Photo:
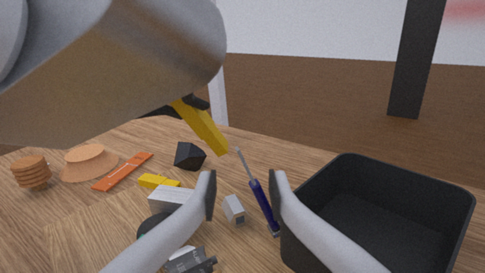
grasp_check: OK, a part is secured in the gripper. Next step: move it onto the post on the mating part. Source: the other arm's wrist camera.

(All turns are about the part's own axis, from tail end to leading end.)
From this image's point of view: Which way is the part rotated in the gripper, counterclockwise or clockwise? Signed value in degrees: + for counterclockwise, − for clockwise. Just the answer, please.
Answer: 11
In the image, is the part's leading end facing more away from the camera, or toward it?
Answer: Away
